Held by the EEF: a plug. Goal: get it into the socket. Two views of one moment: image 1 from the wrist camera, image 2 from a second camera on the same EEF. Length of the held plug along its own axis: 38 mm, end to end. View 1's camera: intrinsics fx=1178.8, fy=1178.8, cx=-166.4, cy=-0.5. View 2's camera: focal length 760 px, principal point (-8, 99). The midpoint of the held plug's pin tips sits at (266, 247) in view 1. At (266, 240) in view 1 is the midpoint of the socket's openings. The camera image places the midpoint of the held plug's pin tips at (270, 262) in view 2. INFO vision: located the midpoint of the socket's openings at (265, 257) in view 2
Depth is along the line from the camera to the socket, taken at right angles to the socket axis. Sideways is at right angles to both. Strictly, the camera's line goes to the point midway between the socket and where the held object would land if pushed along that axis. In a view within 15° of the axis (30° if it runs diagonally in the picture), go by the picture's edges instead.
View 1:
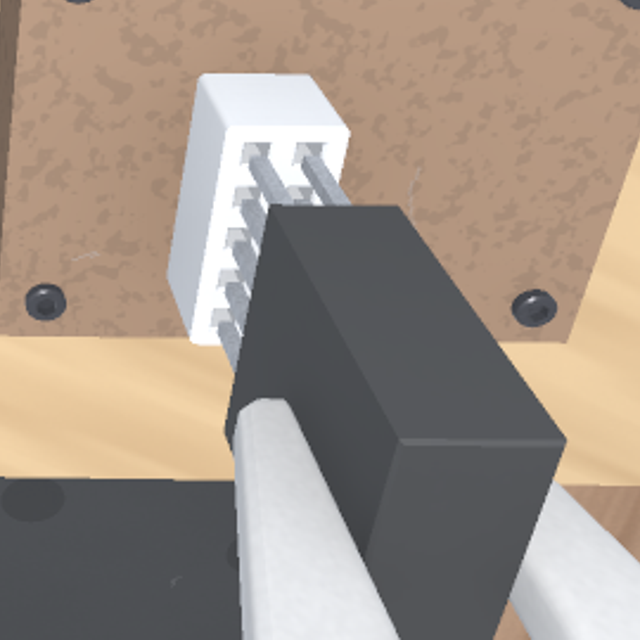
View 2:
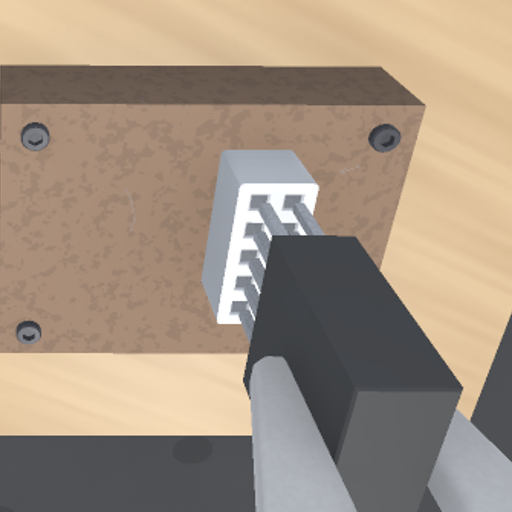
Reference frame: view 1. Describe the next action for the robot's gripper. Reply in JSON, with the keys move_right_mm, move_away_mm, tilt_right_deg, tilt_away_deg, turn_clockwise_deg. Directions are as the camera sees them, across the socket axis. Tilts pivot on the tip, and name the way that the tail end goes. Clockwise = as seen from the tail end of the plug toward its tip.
{"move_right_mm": 0.3, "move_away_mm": 0.2, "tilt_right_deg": 0, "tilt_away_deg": 0, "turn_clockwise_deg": 0}
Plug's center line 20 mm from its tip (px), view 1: (343, 394)
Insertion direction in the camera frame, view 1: [0.01, -0.43, 0.90]
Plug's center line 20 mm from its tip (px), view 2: (319, 357)
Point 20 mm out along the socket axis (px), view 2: (314, 351)
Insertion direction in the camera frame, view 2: [0.00, -0.43, 0.90]
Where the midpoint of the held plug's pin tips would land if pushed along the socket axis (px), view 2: (267, 257)
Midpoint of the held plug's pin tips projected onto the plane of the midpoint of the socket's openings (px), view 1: (262, 240)
